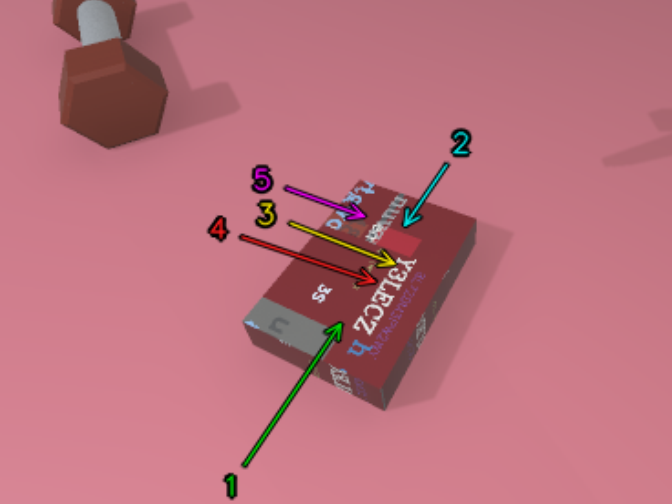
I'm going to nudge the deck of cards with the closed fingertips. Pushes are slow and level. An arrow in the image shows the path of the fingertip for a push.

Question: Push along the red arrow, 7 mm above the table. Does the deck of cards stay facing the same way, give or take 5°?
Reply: Yes.
